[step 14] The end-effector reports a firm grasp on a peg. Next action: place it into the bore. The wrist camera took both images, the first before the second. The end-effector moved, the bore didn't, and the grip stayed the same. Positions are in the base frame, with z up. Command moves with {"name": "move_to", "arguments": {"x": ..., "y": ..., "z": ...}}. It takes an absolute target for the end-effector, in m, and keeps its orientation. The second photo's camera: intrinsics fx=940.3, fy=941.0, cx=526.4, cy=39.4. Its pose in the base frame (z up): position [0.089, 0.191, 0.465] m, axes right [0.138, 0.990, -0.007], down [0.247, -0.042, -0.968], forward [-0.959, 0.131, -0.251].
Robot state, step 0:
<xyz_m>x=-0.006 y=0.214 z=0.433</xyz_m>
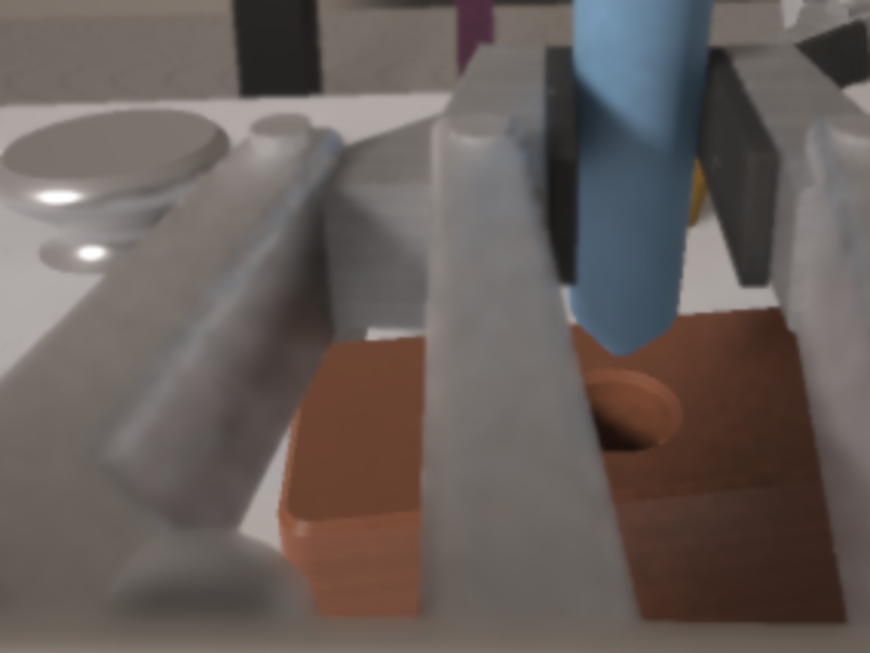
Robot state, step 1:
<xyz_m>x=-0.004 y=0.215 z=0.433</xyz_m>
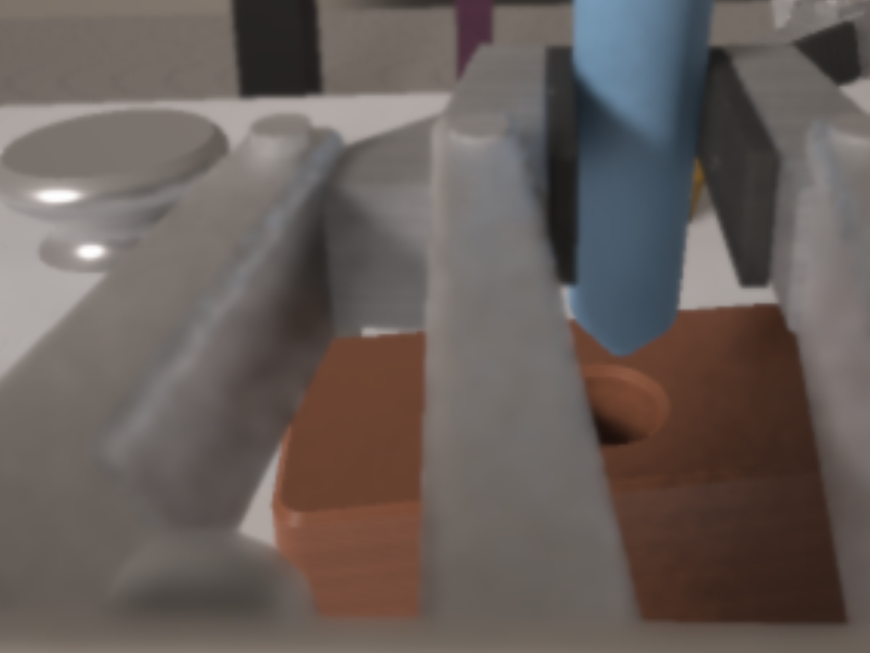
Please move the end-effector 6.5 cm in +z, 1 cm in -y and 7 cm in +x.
{"name": "move_to", "arguments": {"x": 0.066, "y": 0.205, "z": 0.498}}

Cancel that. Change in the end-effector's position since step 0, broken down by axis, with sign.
x=0.002 y=0.001 z=0.000
